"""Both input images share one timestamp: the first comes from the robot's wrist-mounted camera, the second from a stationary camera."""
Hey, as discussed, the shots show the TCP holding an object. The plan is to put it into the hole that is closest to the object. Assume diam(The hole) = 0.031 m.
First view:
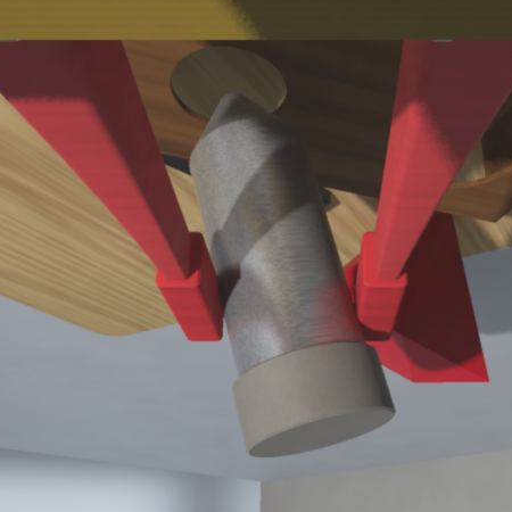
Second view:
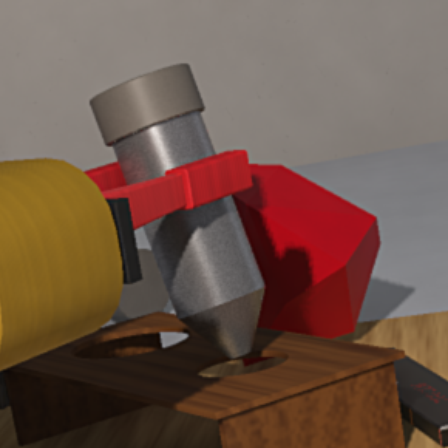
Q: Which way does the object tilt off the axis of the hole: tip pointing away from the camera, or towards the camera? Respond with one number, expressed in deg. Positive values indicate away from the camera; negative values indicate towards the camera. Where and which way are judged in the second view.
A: -10

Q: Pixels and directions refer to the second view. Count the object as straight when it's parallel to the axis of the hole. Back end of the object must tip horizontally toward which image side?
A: Right

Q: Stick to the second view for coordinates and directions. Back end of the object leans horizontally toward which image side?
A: Left

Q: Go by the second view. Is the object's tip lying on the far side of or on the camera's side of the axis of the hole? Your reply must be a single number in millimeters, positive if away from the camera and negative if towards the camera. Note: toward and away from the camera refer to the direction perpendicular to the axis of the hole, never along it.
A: 2

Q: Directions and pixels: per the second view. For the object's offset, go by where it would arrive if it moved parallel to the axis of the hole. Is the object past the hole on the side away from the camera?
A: Yes
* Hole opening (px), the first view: [229, 91]
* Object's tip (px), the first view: [233, 102]
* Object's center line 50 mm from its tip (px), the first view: [276, 264]
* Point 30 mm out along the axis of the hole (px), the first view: [223, 187]
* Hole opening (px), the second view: [241, 363]
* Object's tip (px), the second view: [241, 355]
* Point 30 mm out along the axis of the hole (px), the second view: [227, 273]
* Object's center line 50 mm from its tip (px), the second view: [186, 210]
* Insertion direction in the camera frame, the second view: [0.15, 0.94, 0.30]
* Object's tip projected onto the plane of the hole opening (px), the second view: [242, 362]
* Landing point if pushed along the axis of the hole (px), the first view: [233, 95]

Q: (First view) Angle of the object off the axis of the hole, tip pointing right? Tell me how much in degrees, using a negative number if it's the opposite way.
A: -15

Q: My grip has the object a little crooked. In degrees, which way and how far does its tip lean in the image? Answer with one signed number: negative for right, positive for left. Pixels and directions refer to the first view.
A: 15°
